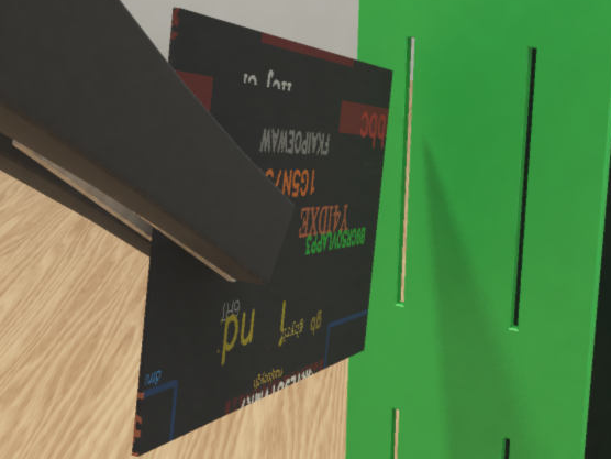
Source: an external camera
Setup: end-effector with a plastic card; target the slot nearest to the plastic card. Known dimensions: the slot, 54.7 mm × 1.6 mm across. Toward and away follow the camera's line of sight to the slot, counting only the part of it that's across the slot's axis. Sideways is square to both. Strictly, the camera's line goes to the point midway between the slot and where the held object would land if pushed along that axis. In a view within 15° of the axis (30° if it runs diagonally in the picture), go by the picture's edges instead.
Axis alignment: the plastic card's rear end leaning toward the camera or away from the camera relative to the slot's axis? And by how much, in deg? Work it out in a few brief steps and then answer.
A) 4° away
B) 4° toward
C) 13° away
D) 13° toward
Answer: If it were straight, the plastic card would be seen about 31° from end-on
It's seen about 18° from end-on
Its rear end leans 31 - 18 = 13° toward the camera, so its tip points away from the camera
So: D
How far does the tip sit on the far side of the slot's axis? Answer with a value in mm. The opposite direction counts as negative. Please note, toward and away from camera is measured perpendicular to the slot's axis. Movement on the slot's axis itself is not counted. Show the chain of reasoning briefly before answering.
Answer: Tip at (376, 211), slot at (404, 175)
Gap along the axis ≈ 11.3 mm
Pushed straight in, it lands at (402, 199)
Its miss has a component of 11.2 px away from the camera
Scale that way ≈ 4.37 px/mm
Offset = 11.2 / 4.37 = 2.6 mm
So: 2.6
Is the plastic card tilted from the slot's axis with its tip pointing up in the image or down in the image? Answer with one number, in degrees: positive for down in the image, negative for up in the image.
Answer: 6
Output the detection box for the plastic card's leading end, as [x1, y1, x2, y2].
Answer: [360, 77, 392, 343]
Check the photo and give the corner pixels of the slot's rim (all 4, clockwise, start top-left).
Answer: (406, 41), (413, 41), (403, 302), (396, 300)
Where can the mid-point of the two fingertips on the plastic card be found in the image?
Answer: (231, 239)
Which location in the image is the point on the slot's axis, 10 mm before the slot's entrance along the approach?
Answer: (381, 184)
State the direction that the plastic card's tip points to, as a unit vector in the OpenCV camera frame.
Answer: [0.33, -0.02, 0.94]
